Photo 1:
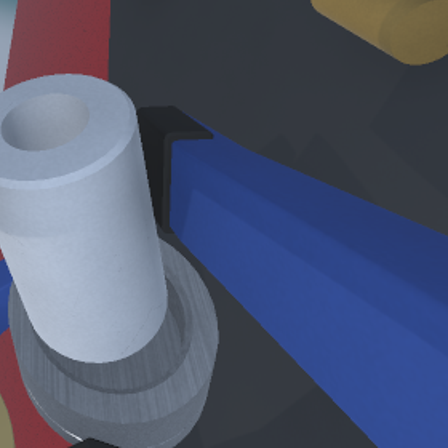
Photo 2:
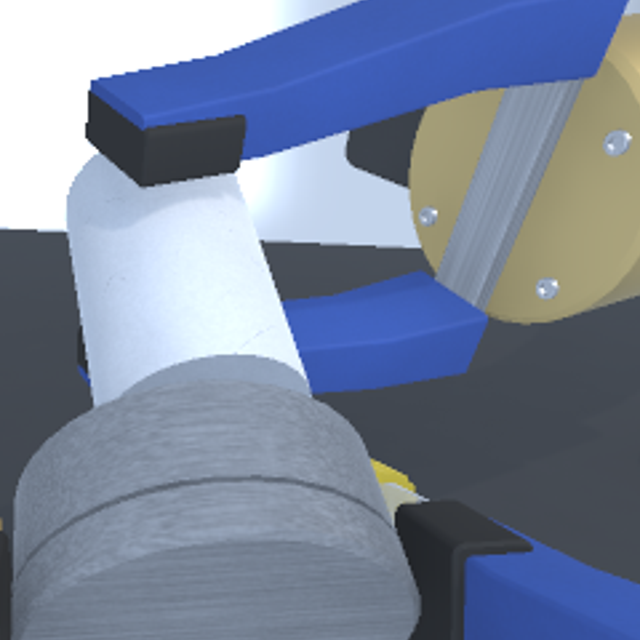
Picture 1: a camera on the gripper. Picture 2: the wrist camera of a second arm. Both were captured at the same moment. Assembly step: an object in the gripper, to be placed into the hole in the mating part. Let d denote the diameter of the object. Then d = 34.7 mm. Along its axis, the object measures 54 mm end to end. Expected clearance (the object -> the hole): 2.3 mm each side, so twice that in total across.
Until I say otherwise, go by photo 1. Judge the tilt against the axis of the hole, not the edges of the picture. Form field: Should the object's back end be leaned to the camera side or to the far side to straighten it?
The back end should be leaned 3° to the camera side.
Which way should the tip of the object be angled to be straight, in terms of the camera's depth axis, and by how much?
Away from the camera, 3°
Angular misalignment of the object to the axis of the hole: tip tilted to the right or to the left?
right
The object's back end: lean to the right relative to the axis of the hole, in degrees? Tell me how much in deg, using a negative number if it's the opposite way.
-8
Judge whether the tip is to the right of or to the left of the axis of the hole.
left
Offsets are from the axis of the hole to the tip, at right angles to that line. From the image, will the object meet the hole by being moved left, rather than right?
No
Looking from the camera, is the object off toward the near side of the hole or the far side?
Near side
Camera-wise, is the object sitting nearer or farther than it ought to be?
nearer
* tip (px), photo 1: (93, 290)
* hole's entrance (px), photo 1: (107, 305)
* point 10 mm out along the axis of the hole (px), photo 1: (106, 284)
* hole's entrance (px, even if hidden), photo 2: (191, 505)
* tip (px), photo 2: (205, 423)
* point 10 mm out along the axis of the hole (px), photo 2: (183, 456)
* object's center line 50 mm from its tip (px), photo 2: (154, 215)
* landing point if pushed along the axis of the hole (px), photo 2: (217, 489)
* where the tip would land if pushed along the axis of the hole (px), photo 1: (95, 319)
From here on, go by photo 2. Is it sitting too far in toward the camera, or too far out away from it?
Too far in toward the camera
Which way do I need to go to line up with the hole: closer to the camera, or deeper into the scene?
Deeper into the scene.
